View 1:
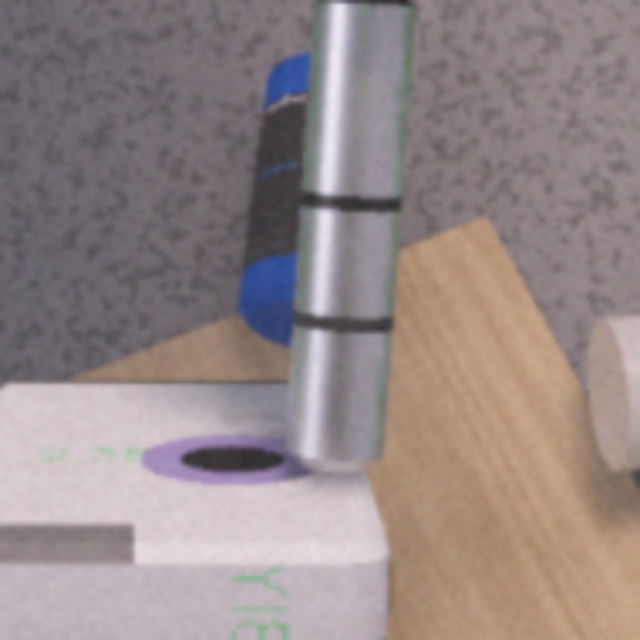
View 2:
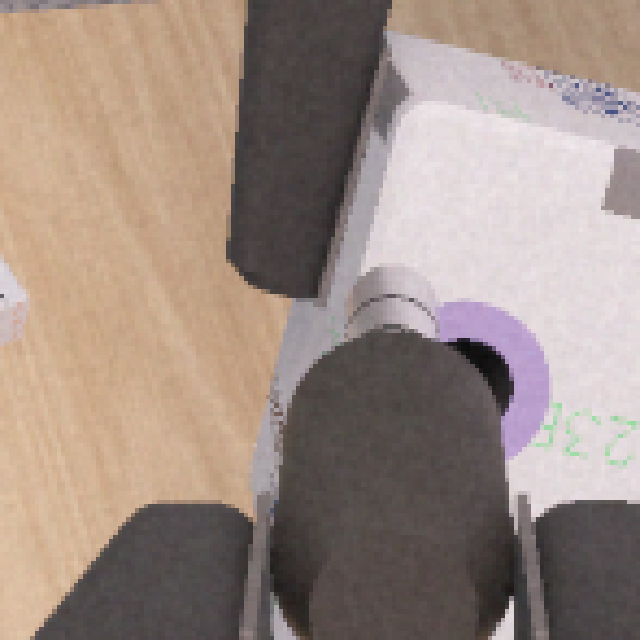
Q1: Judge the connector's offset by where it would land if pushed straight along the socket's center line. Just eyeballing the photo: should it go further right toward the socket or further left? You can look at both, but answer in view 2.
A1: It should go further right.

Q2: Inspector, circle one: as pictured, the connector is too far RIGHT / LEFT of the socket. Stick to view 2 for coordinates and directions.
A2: Left

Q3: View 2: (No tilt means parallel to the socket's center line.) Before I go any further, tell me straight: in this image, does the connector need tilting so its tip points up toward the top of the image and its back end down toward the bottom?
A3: No

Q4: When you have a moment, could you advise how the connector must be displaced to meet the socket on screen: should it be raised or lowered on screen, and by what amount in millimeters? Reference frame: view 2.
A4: Lowered, 6.0 mm

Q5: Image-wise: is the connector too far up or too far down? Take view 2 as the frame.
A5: Too far up

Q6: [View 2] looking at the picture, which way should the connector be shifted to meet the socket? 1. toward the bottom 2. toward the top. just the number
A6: 1

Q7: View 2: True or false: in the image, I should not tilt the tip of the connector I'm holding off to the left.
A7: False
